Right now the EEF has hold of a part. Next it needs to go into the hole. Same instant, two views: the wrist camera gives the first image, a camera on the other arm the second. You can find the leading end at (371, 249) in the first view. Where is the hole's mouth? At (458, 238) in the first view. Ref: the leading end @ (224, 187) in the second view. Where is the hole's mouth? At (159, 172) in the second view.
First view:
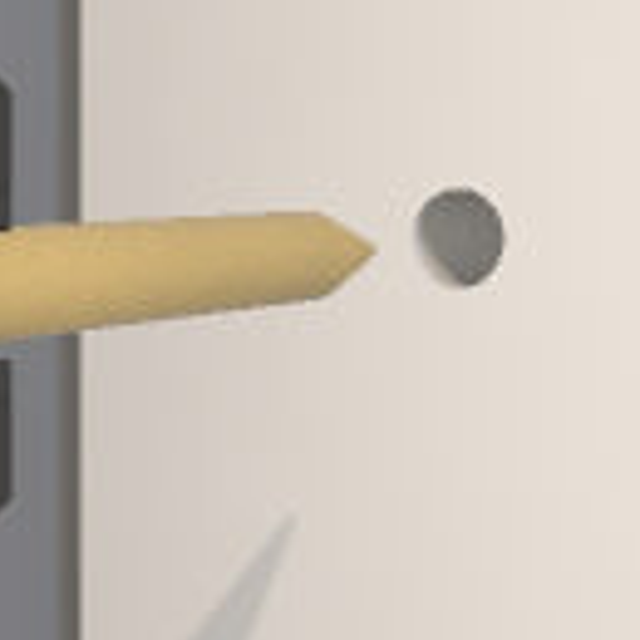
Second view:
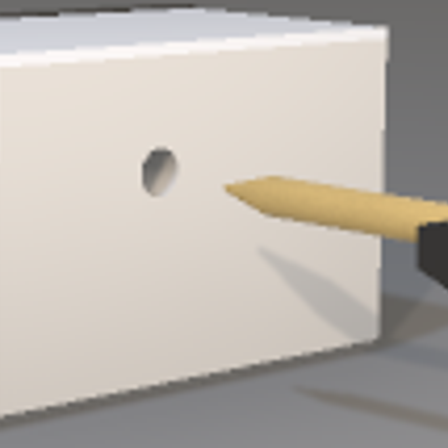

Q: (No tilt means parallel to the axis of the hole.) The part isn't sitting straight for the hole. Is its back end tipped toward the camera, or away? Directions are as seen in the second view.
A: Away
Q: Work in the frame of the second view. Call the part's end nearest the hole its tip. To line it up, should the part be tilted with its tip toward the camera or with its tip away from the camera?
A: Tilt it 4° with its tip away from the camera.
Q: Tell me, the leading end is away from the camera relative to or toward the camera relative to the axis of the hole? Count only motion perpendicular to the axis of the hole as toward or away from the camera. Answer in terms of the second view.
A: away
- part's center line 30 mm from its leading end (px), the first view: (115, 273)
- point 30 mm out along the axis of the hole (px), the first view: (247, 226)
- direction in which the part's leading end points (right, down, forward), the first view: [0.31, -0.06, 0.95]
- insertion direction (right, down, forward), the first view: [0.30, 0.00, 0.95]
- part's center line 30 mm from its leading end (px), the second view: (394, 217)
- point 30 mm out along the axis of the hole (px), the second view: (311, 199)
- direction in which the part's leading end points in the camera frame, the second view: [-0.72, -0.11, 0.68]
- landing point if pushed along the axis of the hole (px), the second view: (165, 177)
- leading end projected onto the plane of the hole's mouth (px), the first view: (448, 253)
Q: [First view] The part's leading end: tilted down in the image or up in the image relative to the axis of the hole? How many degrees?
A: up, 4°
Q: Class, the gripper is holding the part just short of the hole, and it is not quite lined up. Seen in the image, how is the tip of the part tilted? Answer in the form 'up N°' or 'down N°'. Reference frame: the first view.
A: up 4°
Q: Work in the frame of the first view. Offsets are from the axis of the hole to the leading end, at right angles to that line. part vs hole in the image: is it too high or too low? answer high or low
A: low
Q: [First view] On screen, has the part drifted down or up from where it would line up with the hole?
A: Down
